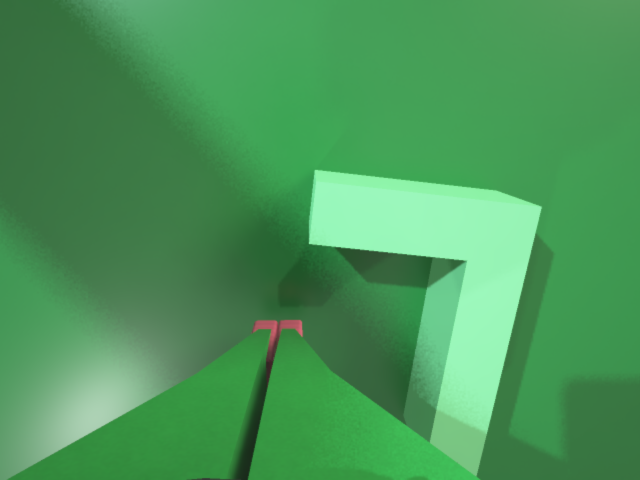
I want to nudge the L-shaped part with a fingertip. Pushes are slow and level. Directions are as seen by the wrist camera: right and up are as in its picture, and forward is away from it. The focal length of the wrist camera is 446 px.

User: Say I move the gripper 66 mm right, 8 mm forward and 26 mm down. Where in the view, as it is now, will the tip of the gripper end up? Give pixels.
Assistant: [491, 410]

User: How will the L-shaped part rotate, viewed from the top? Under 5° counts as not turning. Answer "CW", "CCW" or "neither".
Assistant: CCW
